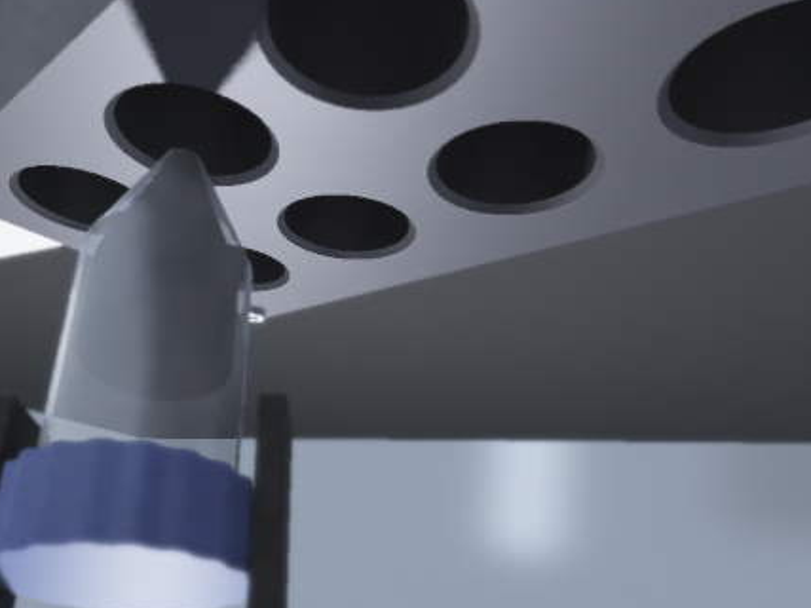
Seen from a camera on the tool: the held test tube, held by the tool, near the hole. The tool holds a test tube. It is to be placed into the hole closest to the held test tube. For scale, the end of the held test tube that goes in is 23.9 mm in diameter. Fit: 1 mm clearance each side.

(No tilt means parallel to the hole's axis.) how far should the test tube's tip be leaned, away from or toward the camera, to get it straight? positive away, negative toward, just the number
-19°
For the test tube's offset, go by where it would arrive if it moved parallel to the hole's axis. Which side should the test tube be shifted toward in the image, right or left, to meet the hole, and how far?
Right, 1.1 mm
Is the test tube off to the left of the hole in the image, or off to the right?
It's off to the left.
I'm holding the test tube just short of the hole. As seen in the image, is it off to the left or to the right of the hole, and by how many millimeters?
To the left, 1.1 mm
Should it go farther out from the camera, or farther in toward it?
Farther out from the camera, 4.8 mm.
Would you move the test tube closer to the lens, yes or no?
No
